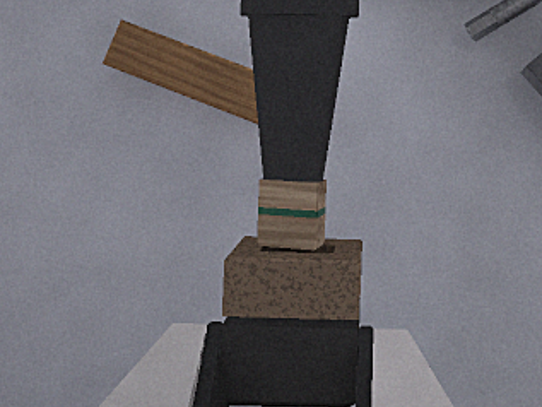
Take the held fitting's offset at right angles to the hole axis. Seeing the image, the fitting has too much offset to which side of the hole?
The left

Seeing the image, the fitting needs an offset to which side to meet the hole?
The right
